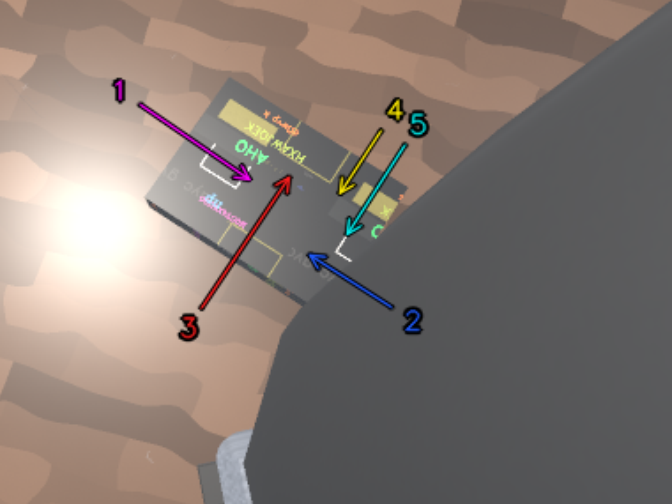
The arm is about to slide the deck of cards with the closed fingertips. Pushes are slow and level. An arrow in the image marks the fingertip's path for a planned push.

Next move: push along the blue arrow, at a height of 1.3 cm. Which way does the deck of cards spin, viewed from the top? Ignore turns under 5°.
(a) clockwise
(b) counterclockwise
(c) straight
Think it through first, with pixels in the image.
The push goes from (391, 307) to (310, 255).
In the image, it goes mostly left.
The center of mass is at (276, 197).
The push's line passes below the center of mass.
Pushing left, below the center of mass, turns it clockwise.
Answer: a
